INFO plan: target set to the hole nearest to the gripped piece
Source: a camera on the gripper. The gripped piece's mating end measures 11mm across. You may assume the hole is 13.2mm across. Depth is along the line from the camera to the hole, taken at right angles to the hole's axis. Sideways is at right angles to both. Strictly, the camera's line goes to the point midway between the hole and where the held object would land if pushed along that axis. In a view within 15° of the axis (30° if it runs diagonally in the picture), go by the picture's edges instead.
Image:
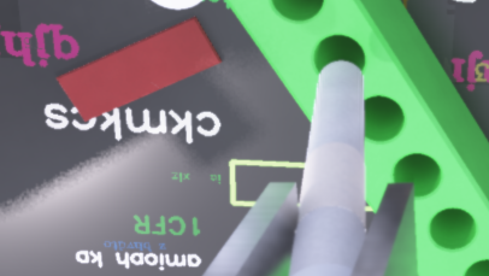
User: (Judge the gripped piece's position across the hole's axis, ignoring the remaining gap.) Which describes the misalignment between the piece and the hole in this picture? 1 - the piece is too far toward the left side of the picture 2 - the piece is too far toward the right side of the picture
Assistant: 2
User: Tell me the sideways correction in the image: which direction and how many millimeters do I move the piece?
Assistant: Left, 2.8 mm
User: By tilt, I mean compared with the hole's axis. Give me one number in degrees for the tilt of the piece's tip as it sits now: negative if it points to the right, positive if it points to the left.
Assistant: +7°
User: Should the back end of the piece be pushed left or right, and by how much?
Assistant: Left, 7°
